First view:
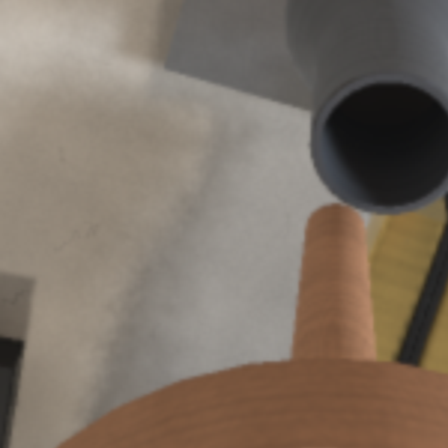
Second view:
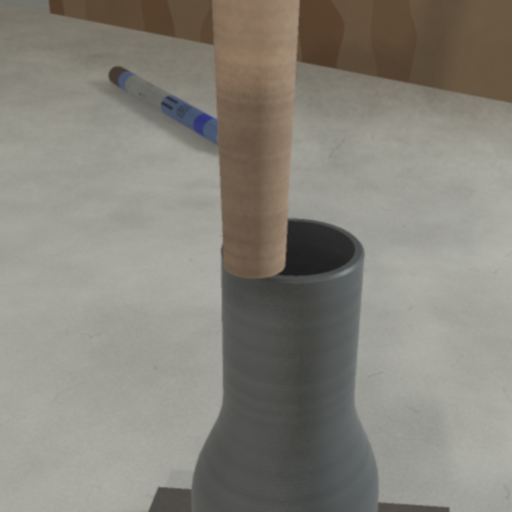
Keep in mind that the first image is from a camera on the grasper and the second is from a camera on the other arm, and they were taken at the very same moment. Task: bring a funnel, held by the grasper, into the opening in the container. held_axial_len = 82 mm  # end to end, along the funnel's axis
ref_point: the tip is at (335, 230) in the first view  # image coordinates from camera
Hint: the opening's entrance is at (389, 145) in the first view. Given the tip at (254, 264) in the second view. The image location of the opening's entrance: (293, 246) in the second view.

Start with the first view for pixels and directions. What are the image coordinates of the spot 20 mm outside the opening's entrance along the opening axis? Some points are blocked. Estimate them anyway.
(394, 219)
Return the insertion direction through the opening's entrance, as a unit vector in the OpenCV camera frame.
[0.01, -0.29, 0.96]
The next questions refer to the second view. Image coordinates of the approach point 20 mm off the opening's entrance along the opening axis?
(297, 116)
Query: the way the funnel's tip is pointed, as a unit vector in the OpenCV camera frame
[-0.09, 0.90, 0.43]
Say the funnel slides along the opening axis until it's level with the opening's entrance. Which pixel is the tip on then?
(254, 285)
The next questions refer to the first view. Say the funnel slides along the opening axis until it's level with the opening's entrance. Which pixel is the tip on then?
(335, 218)
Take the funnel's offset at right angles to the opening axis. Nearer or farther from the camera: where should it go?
nearer
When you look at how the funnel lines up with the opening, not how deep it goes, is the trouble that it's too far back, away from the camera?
Yes
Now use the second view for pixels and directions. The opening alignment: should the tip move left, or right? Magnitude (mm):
Right, 5.3 mm
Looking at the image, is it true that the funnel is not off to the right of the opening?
Yes
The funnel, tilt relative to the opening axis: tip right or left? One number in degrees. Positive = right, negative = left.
0
